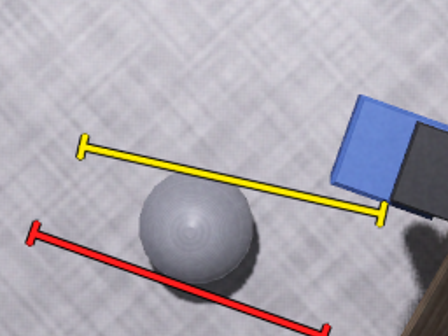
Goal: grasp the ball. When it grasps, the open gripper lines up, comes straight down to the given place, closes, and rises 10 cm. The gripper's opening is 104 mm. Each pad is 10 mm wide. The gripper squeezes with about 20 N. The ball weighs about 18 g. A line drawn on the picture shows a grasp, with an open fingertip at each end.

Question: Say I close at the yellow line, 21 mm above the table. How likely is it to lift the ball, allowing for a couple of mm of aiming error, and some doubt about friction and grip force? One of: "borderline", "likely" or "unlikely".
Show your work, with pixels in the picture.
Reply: Open fingertips: [82, 146] and [382, 214]
Way in: clear.
The fingers overlap it by 13 mm from their tips.
They only catch its edge, so the first finger pushes it aside.
Answer: unlikely
